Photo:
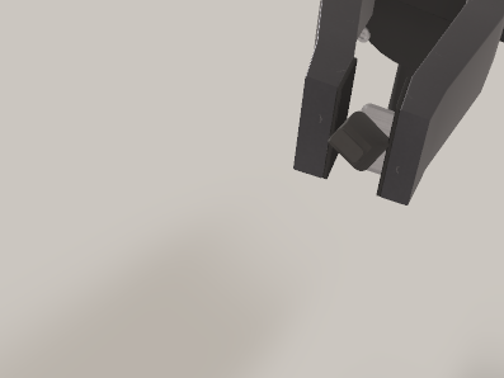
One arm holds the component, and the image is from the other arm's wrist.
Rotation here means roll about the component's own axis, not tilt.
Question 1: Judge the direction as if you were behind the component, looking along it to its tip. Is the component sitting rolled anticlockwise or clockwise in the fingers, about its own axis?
Anticlockwise
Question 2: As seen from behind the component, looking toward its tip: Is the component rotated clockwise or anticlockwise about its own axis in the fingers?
Anticlockwise
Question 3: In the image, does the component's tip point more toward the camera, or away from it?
Toward
